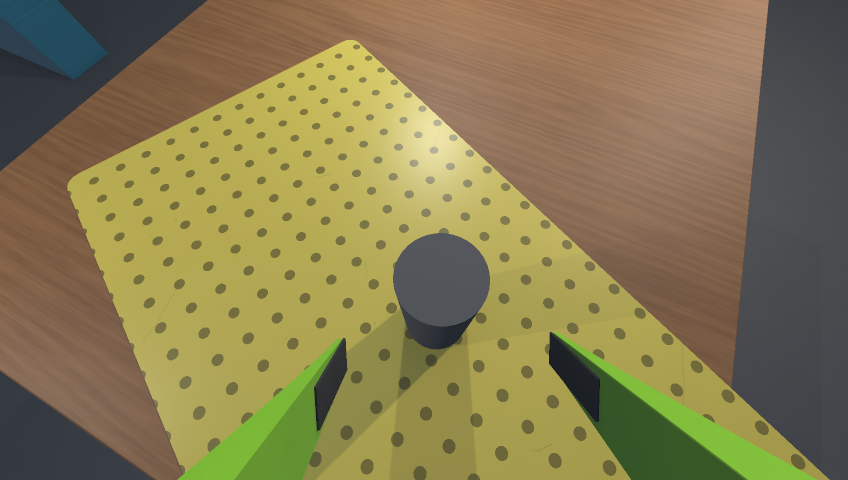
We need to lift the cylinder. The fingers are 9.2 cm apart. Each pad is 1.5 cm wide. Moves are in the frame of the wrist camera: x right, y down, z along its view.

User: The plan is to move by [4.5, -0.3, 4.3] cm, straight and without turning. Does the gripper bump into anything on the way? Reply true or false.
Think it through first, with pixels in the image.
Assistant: Path of the gripper's tip: [447, 350] to [519, 320]
Height above the table: 12.4 cm to 8.5 cm
After 4.0 cm, a finger hits the cylinder at [411, 319].
Answer: true
